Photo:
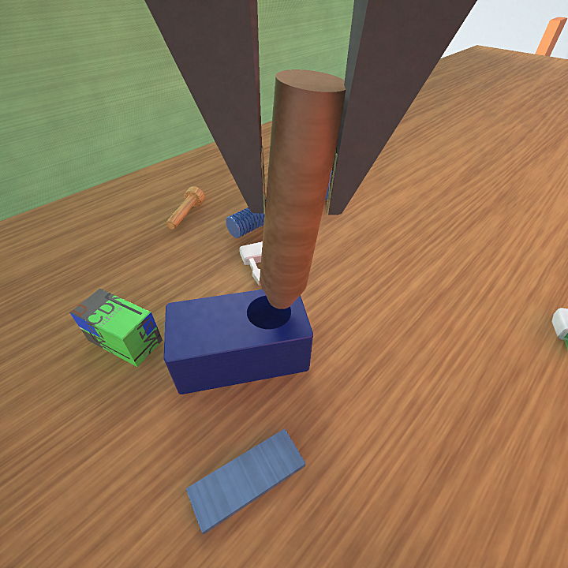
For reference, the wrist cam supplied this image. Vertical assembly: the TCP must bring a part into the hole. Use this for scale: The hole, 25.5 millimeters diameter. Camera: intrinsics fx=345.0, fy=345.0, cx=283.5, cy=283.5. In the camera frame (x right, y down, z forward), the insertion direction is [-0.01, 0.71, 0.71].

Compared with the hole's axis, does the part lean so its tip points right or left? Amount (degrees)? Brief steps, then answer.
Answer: Tip at (280, 300)
50 mm back along its center line: (291, 226)
If it were straight, that would be at (280, 226)
The difference has a component of 10.8 px right
At about 2.18 px/mm, that's 10.8 / 2.18 = 5.0 mm
Its top leans asin(5.0 / 50) = 6° that way, so its tip points left
Answer: Left, 6°
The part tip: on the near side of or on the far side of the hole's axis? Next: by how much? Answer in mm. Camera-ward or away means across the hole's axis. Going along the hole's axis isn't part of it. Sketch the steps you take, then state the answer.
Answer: Tip at (280, 300), hole at (269, 311)
Gap along the axis ≈ 7.8 mm
Pushed straight in, it lands at (280, 309)
Its miss has a component of 2.1 px to the far side
Scale that way ≈ 1.33 px/mm
Offset = 2.1 / 1.33 = 1.6 mm
Answer: Far side, 1.6 mm
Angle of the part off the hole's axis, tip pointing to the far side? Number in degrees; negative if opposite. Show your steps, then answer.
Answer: Tip at (280, 300)
50 mm back along its center line: (291, 226)
If it were straight, that would be at (280, 226)
The difference has a component of 0.5 px to the far side
At about 1.29 px/mm, that's 0.5 / 1.29 = 0.4 mm
Its top leans asin(0.4 / 50) = 0° that way
Answer: 0
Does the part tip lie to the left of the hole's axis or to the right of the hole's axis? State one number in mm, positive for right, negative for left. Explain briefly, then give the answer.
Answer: Tip at (280, 300), hole at (269, 311)
Gap along the axis ≈ 7.8 mm
Pushed straight in, it lands at (280, 309)
Its miss has a component of 11.6 px right
Scale that way ≈ 1.74 px/mm
Offset = 11.6 / 1.74 = 6.7 mm
Answer: 6.7
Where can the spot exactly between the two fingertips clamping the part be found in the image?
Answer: (296, 211)
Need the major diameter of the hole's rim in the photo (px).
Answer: 45 px
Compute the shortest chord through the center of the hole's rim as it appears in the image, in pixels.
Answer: 34 px
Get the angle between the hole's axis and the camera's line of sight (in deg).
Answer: 40°
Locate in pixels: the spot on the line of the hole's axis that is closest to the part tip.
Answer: (268, 302)
